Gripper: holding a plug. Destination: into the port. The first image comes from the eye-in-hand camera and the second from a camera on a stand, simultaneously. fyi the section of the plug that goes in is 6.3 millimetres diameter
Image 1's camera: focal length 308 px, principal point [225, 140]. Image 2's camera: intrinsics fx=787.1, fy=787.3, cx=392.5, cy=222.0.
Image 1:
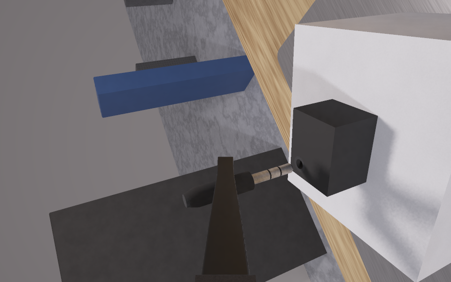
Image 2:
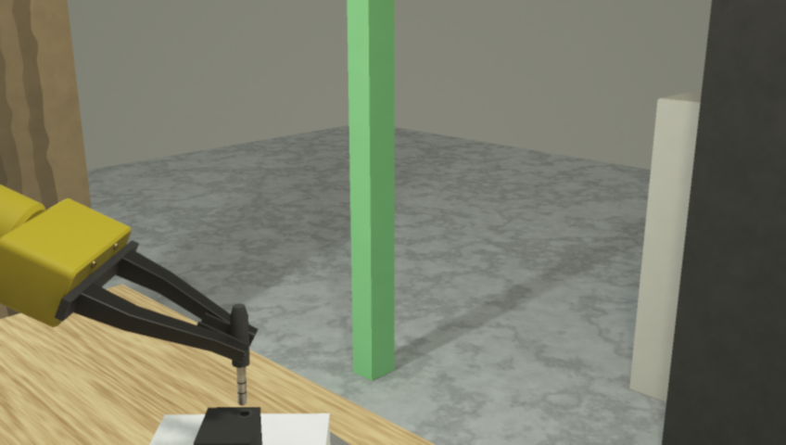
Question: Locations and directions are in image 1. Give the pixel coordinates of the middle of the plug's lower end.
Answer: [290, 167]
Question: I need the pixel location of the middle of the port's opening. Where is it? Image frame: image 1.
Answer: [299, 164]
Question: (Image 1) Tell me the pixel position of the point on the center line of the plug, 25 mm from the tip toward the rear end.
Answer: [257, 178]
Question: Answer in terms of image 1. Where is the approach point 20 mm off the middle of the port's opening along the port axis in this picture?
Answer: [273, 172]
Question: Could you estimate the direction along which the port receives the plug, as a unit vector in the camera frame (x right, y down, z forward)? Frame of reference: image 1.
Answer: [0.90, -0.23, 0.37]
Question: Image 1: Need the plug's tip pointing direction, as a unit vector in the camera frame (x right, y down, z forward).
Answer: [0.91, -0.23, 0.34]
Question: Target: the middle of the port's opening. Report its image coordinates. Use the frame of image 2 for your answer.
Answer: [244, 413]
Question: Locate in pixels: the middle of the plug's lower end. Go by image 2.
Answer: [242, 403]
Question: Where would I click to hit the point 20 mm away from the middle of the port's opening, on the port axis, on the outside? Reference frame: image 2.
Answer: [243, 387]
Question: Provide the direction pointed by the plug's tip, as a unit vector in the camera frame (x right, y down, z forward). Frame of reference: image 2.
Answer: [-0.02, 0.96, 0.28]
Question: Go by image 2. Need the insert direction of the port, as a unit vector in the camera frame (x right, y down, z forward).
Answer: [0.00, 0.96, 0.29]
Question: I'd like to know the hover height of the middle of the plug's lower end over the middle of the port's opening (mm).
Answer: 7.7
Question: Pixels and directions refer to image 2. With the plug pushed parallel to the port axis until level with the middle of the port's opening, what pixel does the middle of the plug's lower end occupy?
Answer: [243, 414]
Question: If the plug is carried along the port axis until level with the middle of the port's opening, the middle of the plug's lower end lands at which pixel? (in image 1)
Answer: [300, 164]
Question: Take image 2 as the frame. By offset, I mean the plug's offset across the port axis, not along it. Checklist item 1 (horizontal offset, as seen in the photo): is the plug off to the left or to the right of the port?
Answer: Left
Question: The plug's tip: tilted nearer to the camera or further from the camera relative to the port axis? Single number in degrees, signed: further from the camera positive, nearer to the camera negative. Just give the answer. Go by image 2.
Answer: -1
